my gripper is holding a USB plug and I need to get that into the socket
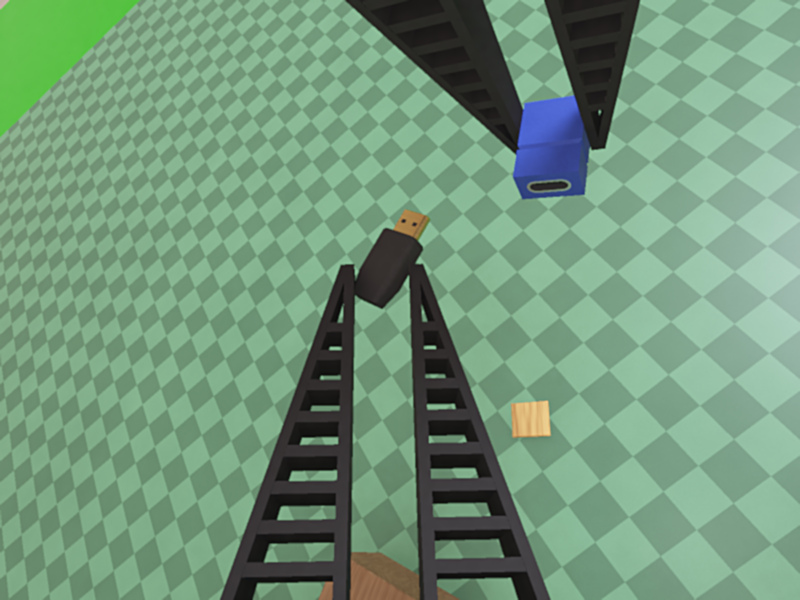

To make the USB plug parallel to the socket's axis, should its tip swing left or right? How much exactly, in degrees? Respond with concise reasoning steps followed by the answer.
Tip at (417, 214)
20 mm back along its center line: (378, 281)
If it were straight, that would be at (401, 285)
The difference has a component of 25.3 px left
At about 4.08 px/mm, that's 25.3 / 4.08 = 6.2 mm
Its tail end leans asin(6.2 / 20) = 18° that way, so its tip points right
=> 18° left

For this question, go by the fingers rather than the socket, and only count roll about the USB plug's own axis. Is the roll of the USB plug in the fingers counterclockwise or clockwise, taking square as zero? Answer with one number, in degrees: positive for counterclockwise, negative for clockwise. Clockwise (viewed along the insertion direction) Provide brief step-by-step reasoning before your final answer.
Across its tip, its midline runs from (405, 210) to (430, 217)
Square in the fingers, that would run from (403, 206) to (431, 222)
So it's rolled about 34° counterclockwise
=> 34

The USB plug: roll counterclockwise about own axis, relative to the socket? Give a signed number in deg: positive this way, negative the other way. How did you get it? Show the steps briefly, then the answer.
Across its tip, its midline runs from (405, 210) to (430, 217)
Matched to the socket, that would run from (405, 210) to (430, 218)
So it's rolled about 2° counterclockwise
=> 2

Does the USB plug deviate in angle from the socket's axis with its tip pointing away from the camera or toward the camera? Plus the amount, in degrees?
11° toward

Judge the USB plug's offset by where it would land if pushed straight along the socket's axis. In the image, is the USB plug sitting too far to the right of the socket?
No

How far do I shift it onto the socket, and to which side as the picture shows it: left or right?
30.1 mm to the right

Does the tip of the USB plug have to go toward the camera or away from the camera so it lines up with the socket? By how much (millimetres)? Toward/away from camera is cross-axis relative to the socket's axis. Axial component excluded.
8.6 mm toward

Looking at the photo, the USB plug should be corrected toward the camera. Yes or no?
Yes
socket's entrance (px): (548, 186)
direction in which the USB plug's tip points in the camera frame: [0.49, -0.86, 0.15]
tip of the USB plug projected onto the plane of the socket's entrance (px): (424, 186)
